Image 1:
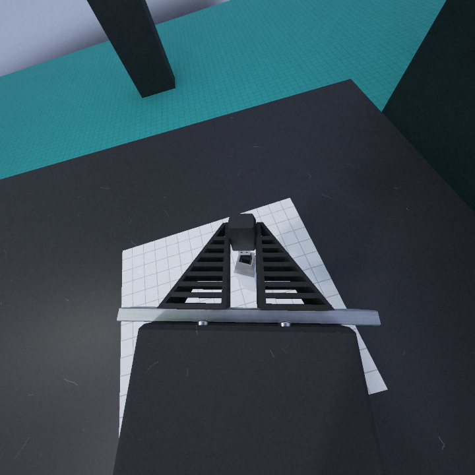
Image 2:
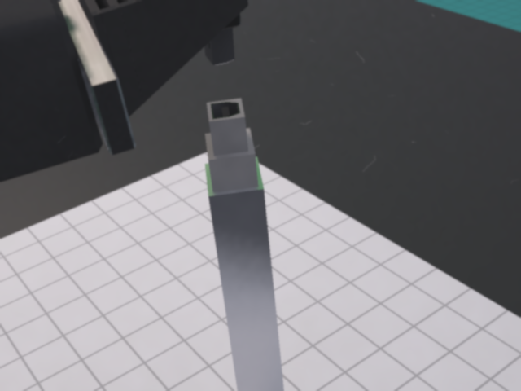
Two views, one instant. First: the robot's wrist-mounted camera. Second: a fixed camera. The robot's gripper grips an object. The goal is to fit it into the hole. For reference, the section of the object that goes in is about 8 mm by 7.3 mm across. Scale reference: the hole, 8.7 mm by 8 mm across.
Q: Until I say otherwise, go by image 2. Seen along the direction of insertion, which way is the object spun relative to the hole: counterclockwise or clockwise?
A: It's spun counterclockwise.
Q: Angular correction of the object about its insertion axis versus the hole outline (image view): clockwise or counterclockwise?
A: clockwise
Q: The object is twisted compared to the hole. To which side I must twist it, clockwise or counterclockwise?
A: Clockwise
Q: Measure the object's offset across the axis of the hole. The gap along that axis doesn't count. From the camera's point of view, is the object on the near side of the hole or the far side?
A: The far side.
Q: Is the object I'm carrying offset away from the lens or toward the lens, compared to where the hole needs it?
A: It's offset away from the lens.
